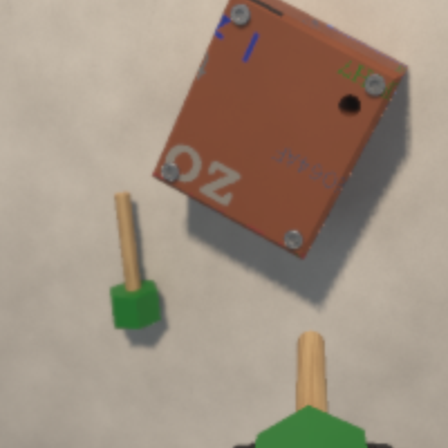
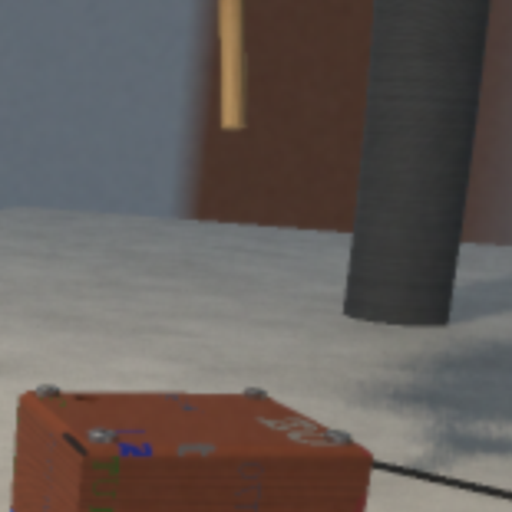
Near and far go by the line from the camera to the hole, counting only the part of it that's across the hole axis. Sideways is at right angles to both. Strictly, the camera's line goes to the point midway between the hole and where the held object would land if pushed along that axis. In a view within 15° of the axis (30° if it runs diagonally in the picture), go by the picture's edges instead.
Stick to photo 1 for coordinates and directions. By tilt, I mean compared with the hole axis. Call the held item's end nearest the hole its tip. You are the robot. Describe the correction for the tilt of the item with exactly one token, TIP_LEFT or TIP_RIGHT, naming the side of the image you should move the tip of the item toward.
TIP_RIGHT
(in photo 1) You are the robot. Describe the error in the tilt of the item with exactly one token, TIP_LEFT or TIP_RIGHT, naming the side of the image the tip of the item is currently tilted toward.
TIP_LEFT
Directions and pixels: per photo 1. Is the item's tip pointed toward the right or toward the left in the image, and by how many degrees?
Toward the left, 11°
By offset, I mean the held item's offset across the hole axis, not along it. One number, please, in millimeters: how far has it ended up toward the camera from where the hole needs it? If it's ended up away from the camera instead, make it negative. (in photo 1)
-36 mm
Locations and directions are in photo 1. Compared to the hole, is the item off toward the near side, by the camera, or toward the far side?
Toward the far side, 36 mm.
